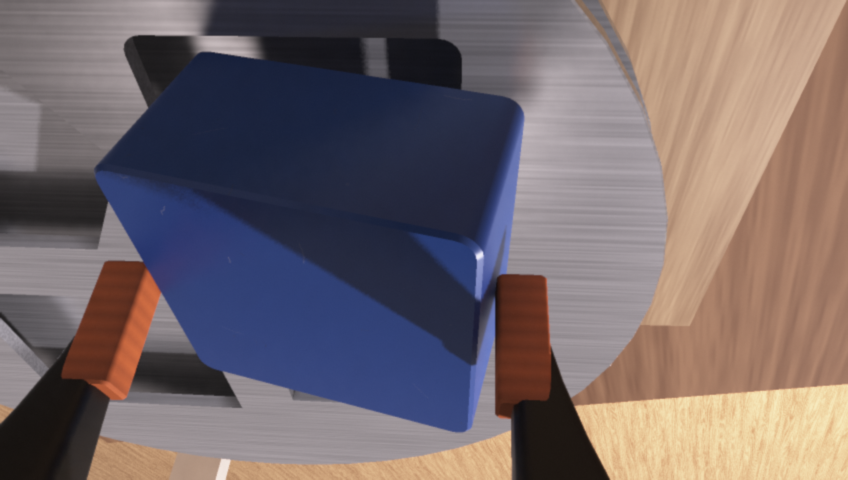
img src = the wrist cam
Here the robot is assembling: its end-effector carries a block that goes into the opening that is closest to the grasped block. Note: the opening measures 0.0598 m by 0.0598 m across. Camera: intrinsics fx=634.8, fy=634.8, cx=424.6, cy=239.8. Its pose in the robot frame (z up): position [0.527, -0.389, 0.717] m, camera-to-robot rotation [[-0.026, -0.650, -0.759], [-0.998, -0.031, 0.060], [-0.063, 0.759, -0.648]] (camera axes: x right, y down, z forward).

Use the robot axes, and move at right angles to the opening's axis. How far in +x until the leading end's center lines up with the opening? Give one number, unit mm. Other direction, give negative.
1.6
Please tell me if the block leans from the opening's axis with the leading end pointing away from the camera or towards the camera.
towards
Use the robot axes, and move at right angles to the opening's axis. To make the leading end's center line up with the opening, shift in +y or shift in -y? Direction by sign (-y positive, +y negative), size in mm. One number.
-11.5
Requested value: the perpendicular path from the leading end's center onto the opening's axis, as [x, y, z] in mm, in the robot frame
[1.6, 11.5, 0.0]
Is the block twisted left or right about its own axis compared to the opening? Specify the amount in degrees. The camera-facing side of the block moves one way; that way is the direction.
0°
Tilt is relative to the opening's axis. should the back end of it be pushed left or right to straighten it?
right
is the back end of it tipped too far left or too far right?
left
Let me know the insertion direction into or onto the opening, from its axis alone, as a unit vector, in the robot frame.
[0.00, 0.00, -1.00]
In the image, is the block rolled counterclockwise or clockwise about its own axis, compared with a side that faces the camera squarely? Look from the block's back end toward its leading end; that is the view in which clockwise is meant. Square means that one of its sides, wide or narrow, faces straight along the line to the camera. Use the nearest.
counterclockwise
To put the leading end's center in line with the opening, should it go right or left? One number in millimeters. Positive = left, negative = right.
11.5
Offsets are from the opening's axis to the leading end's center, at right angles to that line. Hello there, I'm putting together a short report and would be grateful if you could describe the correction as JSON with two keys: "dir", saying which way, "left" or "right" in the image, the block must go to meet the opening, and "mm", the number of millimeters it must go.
{"dir": "left", "mm": 11.5}
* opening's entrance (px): (314,166)
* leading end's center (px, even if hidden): (366,196)
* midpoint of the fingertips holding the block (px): (324,278)
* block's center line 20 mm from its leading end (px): (329,272)
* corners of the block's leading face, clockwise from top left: (195,50), (522,100), (499,309), (266,257)
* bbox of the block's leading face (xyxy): [195, 50, 522, 309]
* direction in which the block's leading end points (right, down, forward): [0.28, -0.73, 0.62]
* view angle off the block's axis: 50°
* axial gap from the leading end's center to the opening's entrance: 6.4 mm
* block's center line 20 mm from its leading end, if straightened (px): (353,275)
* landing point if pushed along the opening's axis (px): (370,174)
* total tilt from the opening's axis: 13°
